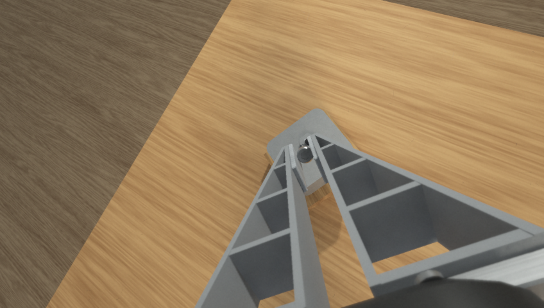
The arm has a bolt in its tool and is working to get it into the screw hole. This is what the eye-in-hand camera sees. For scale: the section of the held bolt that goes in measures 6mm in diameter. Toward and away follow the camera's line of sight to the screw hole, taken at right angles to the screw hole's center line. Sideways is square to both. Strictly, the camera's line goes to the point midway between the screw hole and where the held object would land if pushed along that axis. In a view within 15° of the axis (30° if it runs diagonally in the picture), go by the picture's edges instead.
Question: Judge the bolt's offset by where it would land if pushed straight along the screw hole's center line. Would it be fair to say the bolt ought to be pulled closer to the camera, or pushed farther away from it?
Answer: pushed
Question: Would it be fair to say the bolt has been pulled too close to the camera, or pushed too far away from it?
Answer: pulled
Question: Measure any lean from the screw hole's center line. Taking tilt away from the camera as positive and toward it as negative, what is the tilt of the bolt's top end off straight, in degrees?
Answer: -26°
